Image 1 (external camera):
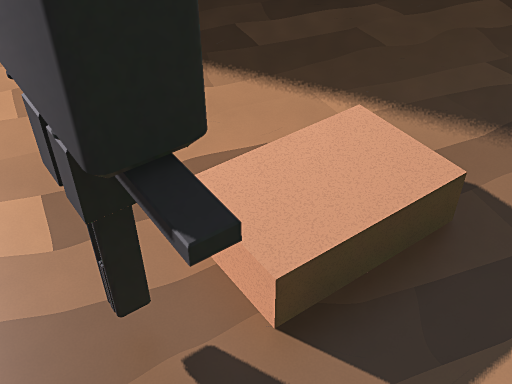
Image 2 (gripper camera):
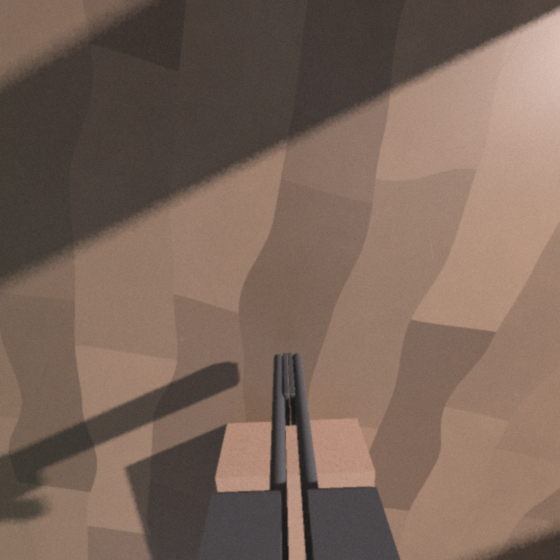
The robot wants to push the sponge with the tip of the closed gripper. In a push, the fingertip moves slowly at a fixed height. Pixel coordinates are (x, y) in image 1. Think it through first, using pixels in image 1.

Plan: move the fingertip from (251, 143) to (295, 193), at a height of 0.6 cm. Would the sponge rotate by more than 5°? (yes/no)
Center of mass: (322, 201)
Looking along the push, its line passes 0.2 cm right of the center of mass.
That leaves almost no lever to turn it.
Answer: no
